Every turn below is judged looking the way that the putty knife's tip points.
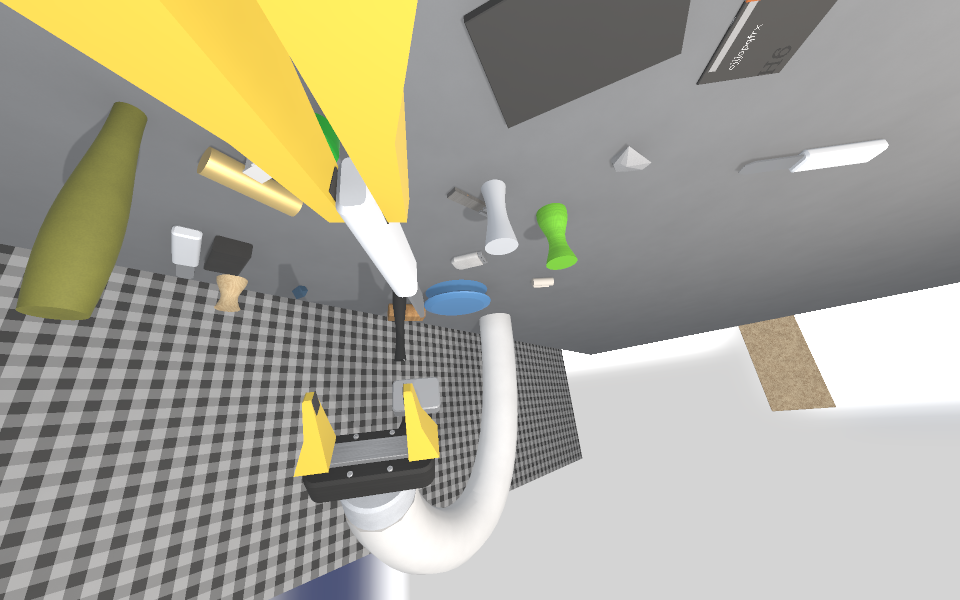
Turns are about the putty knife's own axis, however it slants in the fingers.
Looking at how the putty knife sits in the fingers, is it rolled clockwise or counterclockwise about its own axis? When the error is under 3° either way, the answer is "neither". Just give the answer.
counterclockwise
